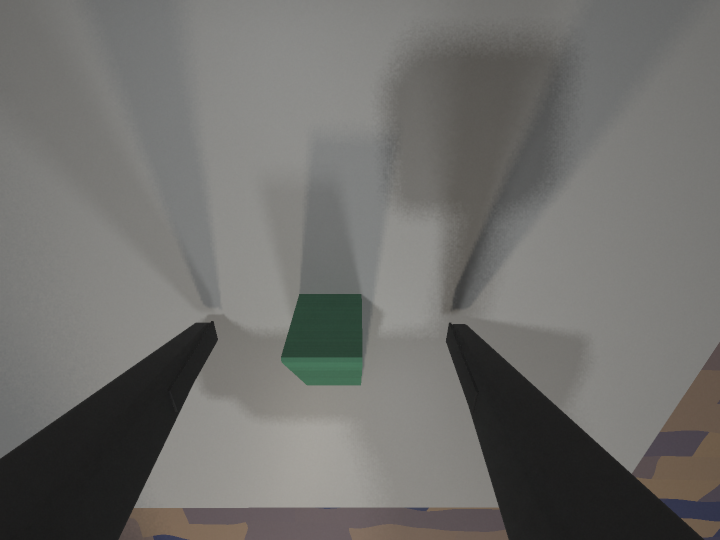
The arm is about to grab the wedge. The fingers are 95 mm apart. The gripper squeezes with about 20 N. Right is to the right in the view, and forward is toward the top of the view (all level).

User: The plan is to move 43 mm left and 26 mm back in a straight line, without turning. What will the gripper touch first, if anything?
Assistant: The wedge
